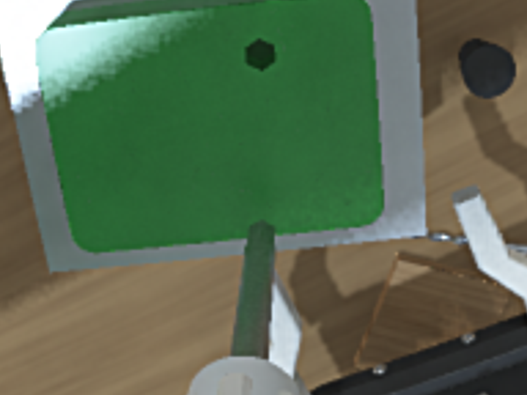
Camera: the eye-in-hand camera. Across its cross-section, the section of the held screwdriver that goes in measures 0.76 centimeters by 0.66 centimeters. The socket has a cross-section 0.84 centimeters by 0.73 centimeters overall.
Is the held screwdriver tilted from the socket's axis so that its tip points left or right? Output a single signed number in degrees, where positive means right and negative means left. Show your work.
Tip at (262, 232)
50 mm back along its center line: (250, 339)
If it were straight, that would be at (265, 344)
The difference has a component of 14.6 px left
At about 4.94 px/mm, that's 14.6 / 4.94 = 3.0 mm
Its back end leans asin(3.0 / 50) = 3° that way, so its tip points right
Answer: 3

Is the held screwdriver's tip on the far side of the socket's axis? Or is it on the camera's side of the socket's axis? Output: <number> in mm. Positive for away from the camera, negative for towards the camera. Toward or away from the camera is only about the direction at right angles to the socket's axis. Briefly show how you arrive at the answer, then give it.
Tip at (262, 232), socket at (260, 54)
Gap along the axis ≈ 11.2 mm
Pushed straight in, it lands at (261, 213)
Its miss has a component of 158.5 px away from the camera
Scale that way ≈ 3.68 px/mm
Offset = 158.5 / 3.68 = 43.1 mm
Answer: 43.1

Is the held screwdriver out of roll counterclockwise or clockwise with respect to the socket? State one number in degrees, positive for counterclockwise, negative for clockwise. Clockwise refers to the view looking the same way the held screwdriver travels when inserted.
-8
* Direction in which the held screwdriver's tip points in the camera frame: [0.06, -0.37, 0.93]
